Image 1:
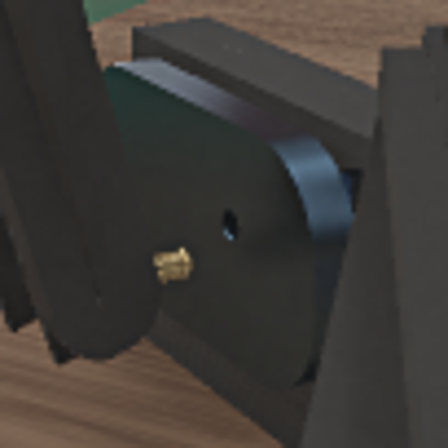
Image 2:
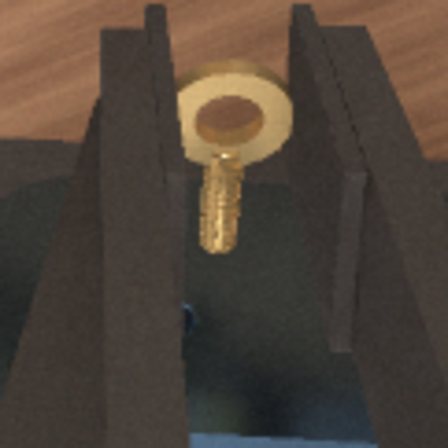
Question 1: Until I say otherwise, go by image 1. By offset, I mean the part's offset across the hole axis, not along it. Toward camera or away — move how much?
7 mm toward the camera.

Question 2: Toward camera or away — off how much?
7 mm away from the camera.

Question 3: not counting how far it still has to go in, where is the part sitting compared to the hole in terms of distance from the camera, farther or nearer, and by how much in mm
farther, 7 mm

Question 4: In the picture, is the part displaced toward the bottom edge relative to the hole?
Yes
